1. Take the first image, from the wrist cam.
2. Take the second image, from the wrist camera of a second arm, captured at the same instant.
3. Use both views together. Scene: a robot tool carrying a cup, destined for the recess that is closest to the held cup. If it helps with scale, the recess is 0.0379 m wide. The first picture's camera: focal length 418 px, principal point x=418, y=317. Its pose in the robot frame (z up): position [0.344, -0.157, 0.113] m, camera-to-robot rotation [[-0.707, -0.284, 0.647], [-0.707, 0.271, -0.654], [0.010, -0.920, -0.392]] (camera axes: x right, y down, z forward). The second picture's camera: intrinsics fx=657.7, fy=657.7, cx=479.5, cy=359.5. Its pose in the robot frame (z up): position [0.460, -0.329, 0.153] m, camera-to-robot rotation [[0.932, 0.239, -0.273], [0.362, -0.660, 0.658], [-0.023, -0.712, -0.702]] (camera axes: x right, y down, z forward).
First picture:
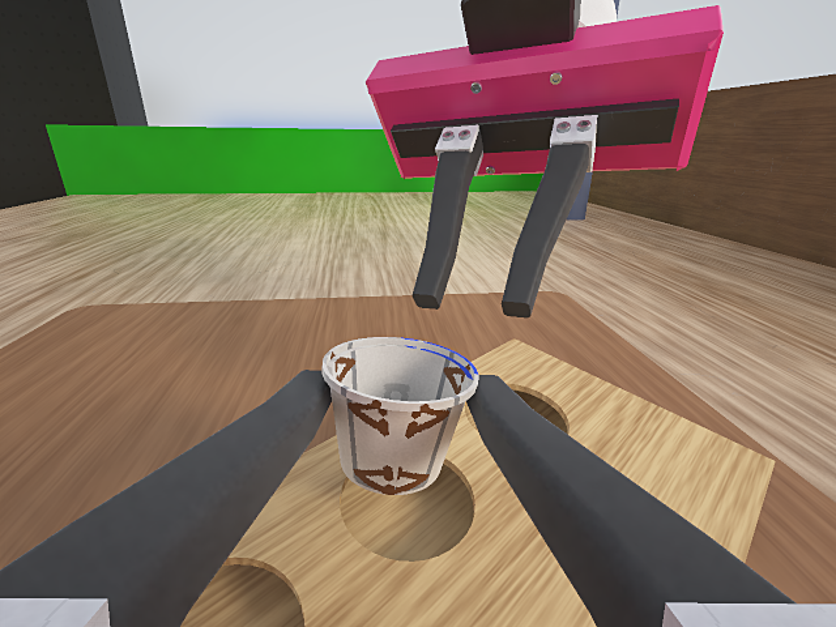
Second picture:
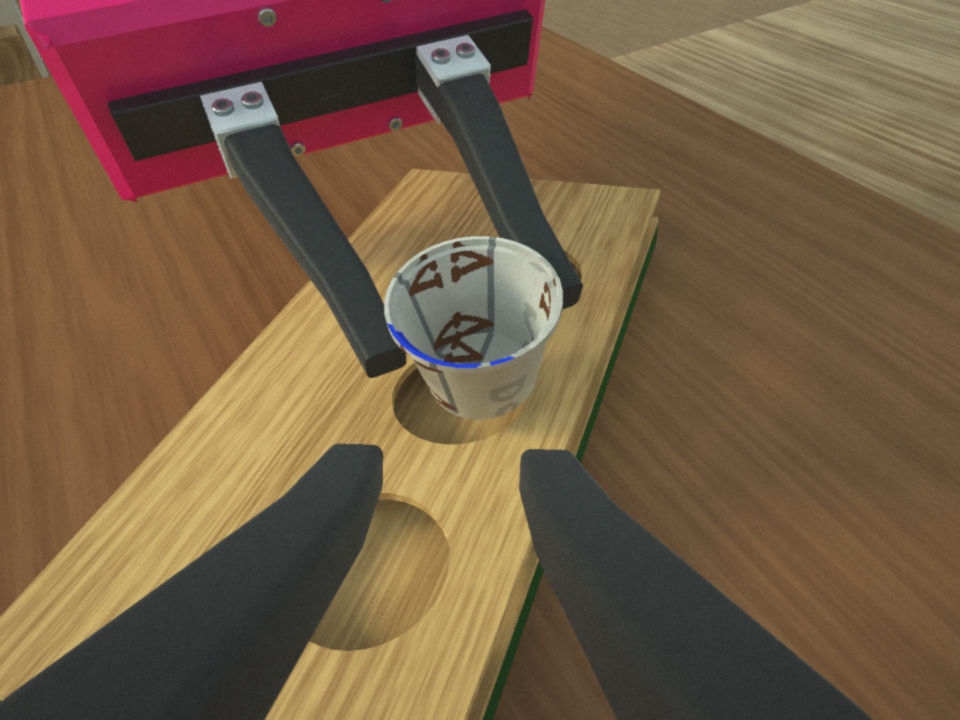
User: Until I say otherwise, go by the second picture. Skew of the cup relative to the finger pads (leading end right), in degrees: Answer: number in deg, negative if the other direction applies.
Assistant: 4
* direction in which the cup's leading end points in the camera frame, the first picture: [-0.11, 0.95, 0.30]
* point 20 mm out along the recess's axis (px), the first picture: x=412, y=442
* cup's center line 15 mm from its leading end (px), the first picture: x=396, y=413
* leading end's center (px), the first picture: x=391, y=459
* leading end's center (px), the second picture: x=482, y=373
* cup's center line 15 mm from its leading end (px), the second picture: x=477, y=337
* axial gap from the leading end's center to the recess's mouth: 8.2 mm
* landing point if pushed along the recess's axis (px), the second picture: x=485, y=395

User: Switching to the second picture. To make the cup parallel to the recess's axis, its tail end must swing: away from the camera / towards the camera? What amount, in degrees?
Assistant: 10 degrees away
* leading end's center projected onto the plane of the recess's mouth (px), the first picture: x=389, y=480
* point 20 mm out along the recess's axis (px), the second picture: x=449, y=335
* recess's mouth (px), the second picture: x=460, y=390
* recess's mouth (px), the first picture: x=407, y=496

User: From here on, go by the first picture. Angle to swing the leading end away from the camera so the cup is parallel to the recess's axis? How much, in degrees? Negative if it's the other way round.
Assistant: 9

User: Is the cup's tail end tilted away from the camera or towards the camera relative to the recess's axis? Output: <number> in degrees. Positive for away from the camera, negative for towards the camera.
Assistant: 9
